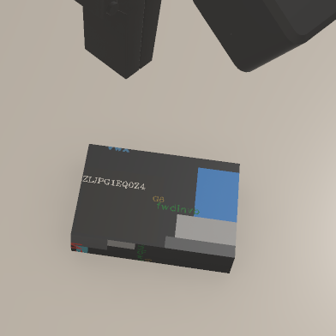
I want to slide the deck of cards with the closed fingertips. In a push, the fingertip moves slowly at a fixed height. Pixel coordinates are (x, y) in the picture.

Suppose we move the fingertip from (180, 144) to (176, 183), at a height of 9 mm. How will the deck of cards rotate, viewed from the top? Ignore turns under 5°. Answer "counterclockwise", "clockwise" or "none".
clockwise
